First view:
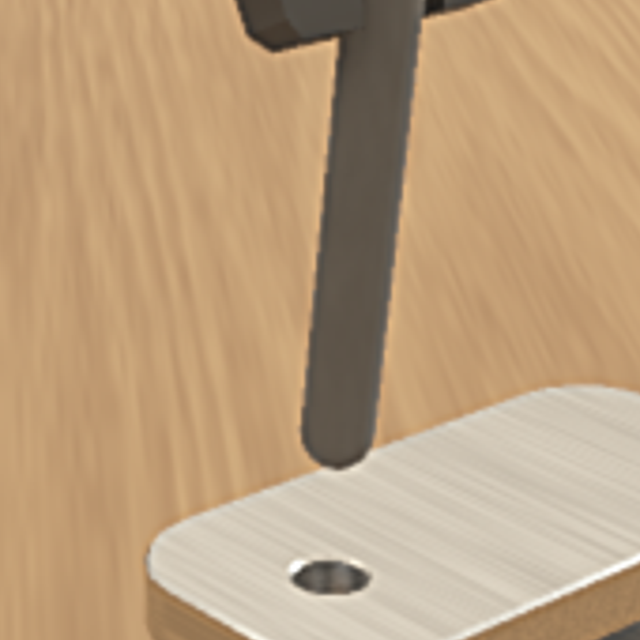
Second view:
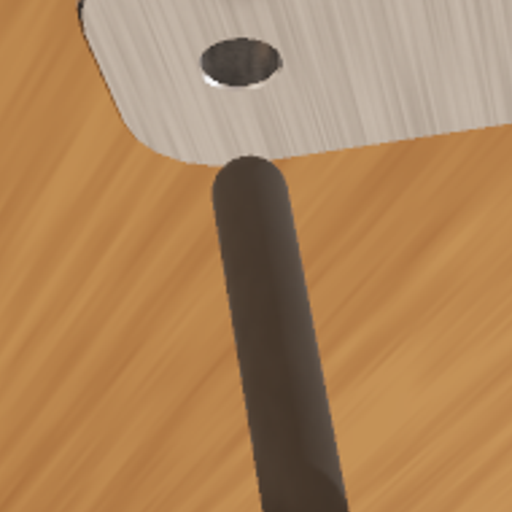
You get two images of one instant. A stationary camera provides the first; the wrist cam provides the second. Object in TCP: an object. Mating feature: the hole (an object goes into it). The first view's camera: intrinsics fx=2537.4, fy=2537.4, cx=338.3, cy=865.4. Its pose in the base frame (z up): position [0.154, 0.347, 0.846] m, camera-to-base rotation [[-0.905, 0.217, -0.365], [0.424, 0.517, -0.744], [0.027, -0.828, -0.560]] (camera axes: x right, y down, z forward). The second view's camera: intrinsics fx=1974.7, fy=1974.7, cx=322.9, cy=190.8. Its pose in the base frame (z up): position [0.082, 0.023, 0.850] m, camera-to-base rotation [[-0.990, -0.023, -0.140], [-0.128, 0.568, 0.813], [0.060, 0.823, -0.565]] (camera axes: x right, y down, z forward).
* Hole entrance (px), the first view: (330, 575)
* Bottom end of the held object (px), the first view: (334, 466)
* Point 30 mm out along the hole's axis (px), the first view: (339, 256)
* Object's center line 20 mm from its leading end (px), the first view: (357, 242)
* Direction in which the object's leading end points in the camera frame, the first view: [-0.10, 0.86, 0.49]
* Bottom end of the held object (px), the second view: (244, 164)
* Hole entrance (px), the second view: (240, 64)
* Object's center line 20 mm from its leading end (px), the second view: (278, 358)
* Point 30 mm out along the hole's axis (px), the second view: (253, 354)
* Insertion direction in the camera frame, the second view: [-0.06, -0.82, 0.57]
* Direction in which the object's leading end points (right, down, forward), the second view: [-0.16, -0.80, 0.58]
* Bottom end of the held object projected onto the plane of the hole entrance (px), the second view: (240, 66)
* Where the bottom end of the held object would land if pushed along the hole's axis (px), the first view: (331, 576)
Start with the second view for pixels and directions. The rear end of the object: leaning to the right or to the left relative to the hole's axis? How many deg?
Right, 6 degrees
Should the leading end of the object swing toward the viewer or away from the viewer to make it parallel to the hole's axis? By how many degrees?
Toward, 1 degree
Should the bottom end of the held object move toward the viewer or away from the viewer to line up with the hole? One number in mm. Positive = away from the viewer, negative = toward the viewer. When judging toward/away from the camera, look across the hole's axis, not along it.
0
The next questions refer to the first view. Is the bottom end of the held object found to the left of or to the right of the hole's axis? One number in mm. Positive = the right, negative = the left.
0
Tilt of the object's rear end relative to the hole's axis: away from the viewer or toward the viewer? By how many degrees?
Away, 4 degrees
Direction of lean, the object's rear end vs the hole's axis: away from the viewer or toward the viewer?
Away
